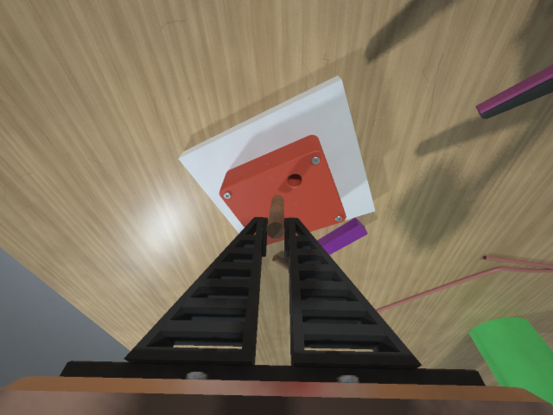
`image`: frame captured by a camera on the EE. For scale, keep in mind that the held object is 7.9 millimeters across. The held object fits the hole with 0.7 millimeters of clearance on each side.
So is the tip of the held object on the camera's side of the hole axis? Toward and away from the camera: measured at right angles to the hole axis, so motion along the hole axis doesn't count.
no
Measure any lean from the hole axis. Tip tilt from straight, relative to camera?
22° away from the camera.
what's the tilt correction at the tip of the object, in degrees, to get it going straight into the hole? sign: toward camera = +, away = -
+22°
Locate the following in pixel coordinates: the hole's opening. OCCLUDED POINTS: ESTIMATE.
(294, 181)
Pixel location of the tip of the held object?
(277, 200)
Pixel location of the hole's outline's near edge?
(294, 174)
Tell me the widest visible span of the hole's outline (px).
15 px
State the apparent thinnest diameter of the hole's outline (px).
12 px
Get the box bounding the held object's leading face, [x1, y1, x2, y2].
[271, 194, 283, 206]
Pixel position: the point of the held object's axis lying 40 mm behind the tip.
(276, 223)
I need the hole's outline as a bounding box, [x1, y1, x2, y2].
[287, 174, 302, 187]
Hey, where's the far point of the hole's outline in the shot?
(294, 187)
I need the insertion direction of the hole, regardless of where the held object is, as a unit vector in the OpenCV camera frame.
[0.01, -0.63, 0.77]
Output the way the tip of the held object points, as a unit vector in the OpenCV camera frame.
[0.02, -0.30, 0.95]
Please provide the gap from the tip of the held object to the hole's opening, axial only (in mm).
4.6 mm
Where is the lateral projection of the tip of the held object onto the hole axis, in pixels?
(295, 185)
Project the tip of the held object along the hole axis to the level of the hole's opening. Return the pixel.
(277, 196)
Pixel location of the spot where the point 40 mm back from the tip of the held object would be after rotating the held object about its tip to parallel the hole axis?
(276, 248)
